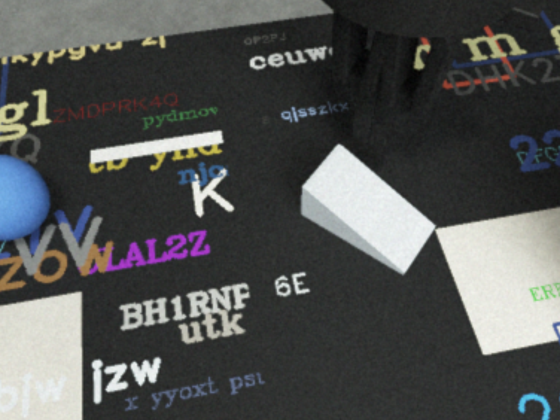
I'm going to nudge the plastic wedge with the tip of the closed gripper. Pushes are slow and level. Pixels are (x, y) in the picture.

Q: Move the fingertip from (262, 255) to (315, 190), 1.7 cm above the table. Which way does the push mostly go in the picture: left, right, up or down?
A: up

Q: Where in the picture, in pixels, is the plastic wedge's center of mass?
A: (355, 205)

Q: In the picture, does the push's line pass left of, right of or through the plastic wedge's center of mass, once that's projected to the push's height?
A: Left of it

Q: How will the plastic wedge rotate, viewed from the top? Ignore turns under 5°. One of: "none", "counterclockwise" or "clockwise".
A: clockwise
